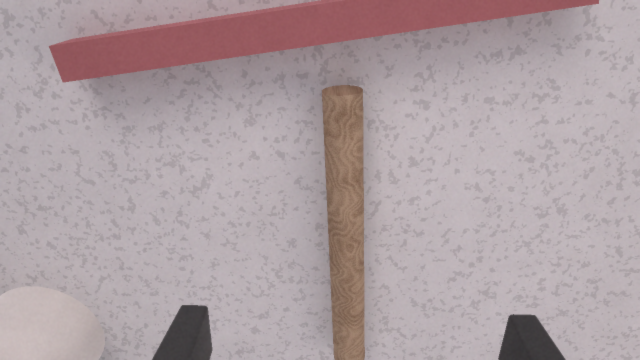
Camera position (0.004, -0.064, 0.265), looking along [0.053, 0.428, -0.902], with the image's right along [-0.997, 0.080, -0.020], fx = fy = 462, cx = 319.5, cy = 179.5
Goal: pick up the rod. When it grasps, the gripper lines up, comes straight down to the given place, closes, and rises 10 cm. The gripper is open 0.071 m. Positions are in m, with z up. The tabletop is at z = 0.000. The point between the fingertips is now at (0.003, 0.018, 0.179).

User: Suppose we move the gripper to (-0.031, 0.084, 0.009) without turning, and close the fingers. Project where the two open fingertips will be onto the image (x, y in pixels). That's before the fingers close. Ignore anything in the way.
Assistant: (345, 211) and (457, 214)

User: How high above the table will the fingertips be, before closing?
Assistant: 0.009 m

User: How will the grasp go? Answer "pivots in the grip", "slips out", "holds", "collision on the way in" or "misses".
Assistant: collision on the way in

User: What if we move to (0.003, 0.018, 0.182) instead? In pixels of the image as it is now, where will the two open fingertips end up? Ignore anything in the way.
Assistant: (208, 336) and (506, 345)

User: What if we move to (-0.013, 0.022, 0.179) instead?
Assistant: (279, 340) and (570, 348)

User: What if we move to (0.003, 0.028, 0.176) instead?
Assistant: (219, 349) and (495, 357)
